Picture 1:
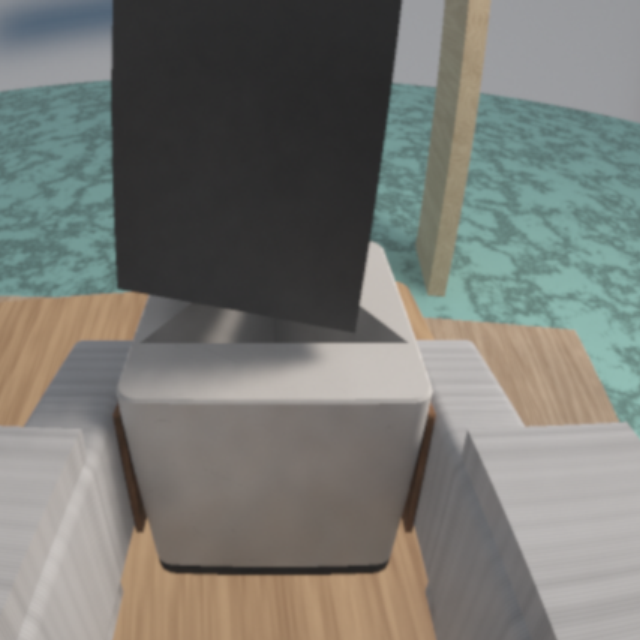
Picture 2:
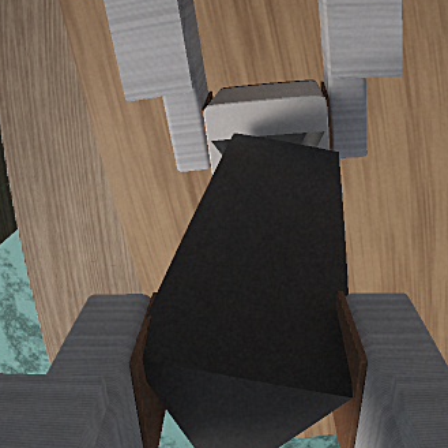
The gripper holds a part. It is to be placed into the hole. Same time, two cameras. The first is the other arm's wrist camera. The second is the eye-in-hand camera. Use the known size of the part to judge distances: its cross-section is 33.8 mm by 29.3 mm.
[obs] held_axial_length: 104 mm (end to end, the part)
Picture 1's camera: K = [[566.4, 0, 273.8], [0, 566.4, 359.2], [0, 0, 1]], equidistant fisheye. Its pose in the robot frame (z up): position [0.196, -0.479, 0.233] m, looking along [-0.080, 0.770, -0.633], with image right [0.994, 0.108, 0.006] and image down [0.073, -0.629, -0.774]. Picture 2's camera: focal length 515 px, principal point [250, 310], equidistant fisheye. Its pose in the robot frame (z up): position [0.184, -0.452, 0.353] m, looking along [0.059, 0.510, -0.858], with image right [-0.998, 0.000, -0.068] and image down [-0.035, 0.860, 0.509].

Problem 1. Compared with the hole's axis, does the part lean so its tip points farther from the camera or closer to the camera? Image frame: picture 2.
closer

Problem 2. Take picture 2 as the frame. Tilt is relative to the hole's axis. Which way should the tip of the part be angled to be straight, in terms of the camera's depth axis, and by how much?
Away from the camera, 5°

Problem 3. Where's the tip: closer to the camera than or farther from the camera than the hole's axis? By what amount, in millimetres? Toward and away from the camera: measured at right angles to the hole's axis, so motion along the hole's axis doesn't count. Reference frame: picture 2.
0 mm

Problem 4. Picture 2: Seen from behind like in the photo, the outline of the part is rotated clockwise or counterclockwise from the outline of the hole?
clockwise

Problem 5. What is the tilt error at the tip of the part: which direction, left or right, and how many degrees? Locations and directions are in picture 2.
Right, 4°

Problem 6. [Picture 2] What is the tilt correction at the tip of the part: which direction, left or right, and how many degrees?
Left, 4°
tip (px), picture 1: [250, 280]
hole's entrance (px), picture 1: [274, 302]
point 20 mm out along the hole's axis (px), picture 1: [274, 175]
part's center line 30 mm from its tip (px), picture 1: [264, 74]
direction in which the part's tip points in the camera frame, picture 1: [-0.07, 0.84, 0.54]
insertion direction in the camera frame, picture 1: [0.00, 0.80, 0.60]
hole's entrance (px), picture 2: [270, 166]
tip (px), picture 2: [281, 169]
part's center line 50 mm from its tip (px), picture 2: [266, 246]
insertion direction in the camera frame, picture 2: [0.06, -0.55, 0.84]
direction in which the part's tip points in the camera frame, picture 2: [0.12, -0.61, 0.79]
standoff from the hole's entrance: 4 mm
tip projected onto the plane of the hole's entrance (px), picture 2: [281, 166]
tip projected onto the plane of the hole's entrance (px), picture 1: [250, 301]

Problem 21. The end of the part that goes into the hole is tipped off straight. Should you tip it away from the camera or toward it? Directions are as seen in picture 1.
away

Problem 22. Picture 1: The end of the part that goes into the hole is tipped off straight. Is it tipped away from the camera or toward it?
toward

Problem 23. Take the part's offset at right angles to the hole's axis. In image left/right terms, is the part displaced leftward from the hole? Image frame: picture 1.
Yes

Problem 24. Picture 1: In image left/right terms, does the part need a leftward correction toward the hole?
No

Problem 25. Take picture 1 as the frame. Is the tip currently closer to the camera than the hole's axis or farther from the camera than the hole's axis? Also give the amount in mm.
0 mm
